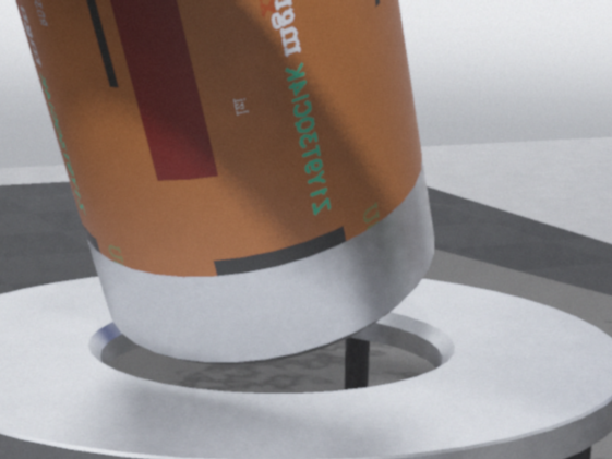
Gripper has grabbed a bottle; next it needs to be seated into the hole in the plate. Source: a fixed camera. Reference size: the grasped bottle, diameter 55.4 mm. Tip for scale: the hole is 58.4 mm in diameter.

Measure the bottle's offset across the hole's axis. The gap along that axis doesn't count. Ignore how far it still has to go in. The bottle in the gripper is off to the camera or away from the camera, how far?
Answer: To the camera, 2 mm.
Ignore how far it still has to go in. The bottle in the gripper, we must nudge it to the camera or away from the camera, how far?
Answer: Away from the camera, 2 mm.
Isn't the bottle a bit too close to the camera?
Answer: Yes
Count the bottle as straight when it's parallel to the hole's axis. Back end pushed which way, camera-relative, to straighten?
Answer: Away from the camera.
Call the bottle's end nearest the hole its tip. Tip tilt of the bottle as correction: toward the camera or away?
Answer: As correction, the tip should be tilted 18.8° toward the camera.
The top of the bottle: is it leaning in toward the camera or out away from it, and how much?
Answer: In toward the camera, 18.8 degrees
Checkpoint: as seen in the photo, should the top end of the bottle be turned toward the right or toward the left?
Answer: right
